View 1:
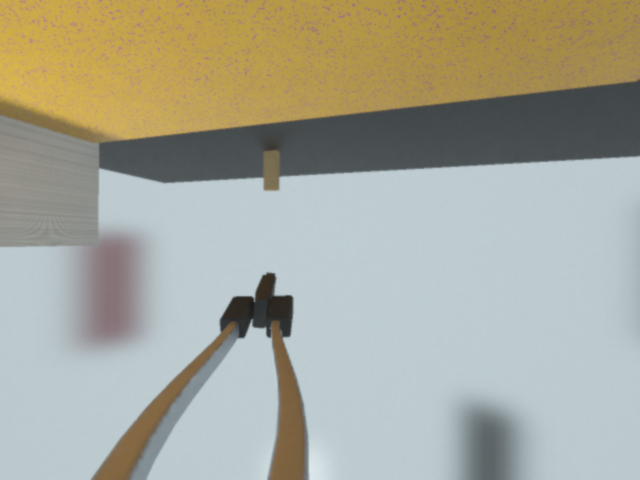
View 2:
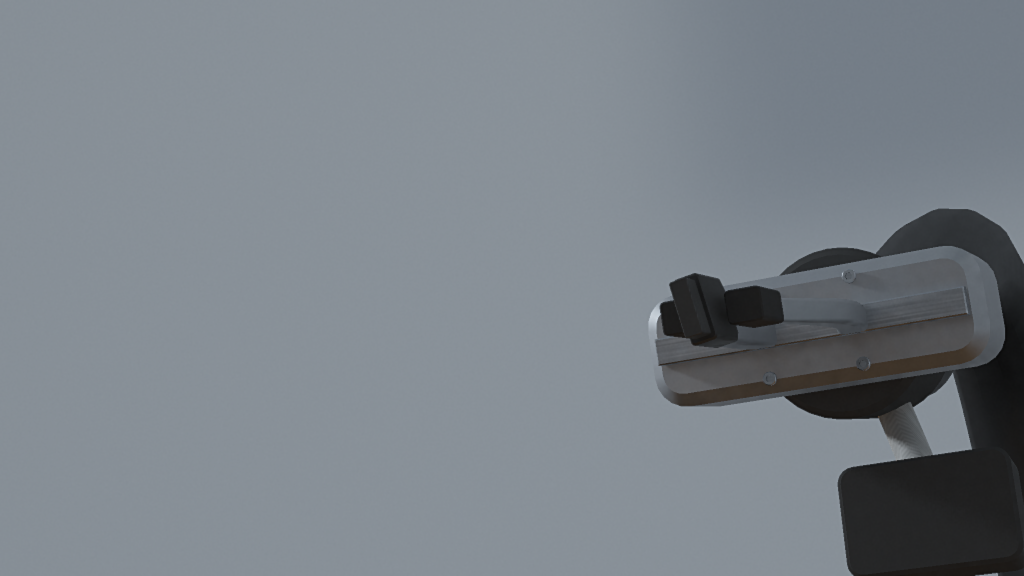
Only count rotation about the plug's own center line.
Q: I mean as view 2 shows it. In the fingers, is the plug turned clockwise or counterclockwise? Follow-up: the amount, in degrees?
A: counterclockwise, 9°
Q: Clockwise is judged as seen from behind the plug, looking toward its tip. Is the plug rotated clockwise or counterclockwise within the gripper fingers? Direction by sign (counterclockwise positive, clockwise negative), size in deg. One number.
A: -9
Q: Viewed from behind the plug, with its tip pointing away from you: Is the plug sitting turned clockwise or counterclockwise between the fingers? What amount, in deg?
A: clockwise, 9°
